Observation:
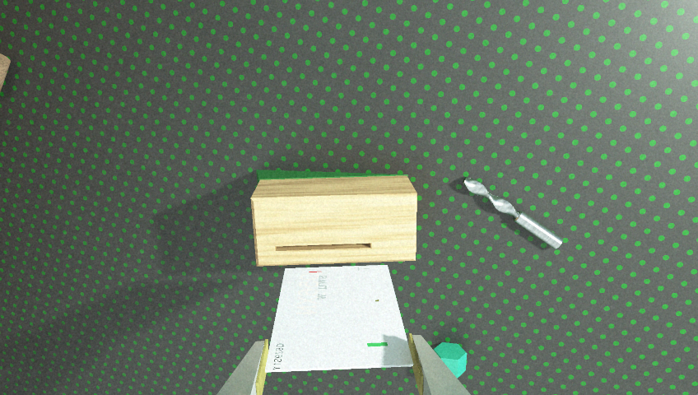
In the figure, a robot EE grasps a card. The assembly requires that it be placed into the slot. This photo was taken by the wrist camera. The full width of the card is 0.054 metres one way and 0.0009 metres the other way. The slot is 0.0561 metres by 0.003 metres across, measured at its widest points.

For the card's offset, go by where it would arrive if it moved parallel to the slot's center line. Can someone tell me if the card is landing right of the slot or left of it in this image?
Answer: It's landing right of it.
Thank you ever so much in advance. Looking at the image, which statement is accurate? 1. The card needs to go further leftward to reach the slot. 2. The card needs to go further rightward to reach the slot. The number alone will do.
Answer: 1
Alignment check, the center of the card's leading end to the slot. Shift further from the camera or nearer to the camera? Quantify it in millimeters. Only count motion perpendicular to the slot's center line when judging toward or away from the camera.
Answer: Further, 1.5 mm
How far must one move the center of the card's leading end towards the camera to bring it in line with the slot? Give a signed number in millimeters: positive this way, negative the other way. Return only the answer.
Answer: -1.5
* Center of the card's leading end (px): (336, 267)
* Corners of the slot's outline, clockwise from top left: (274, 246), (370, 243), (370, 248), (275, 251)
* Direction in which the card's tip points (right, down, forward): [-0.04, -0.29, 0.96]
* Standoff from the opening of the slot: 30.3 mm
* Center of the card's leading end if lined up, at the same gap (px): (322, 269)
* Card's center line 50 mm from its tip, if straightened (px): (338, 316)
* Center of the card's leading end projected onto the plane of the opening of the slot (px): (335, 245)
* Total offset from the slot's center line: 7.7 mm
